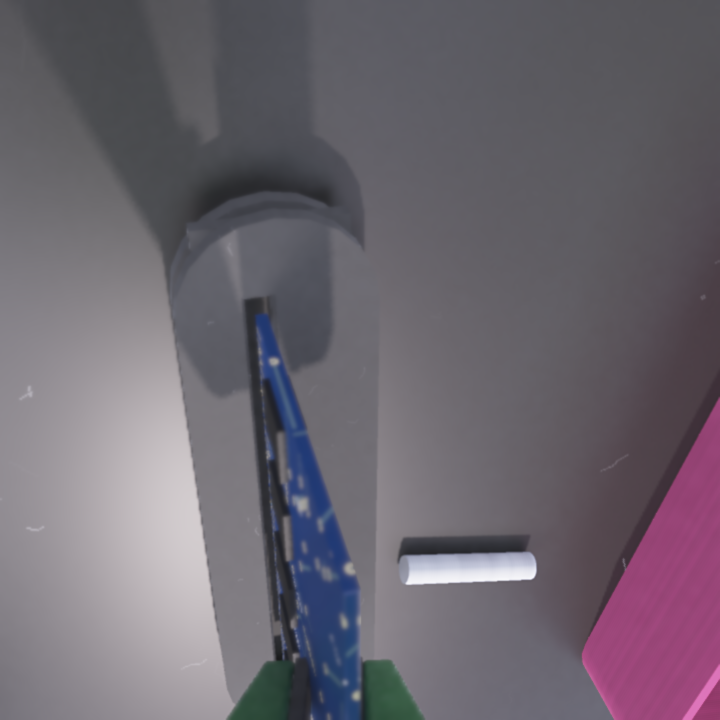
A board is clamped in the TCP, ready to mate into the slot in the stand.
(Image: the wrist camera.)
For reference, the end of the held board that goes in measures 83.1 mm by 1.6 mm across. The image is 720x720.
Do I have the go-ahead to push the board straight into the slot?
Yes. It's lined up and straight, so push it straight in.
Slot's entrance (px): [275, 518]
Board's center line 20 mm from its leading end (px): [301, 623]
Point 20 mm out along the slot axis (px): [299, 611]
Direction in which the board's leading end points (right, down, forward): [-0.25, -0.54, 0.80]
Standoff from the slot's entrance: 2.4 mm
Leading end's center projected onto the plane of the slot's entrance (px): [274, 518]
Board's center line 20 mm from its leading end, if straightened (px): [301, 623]
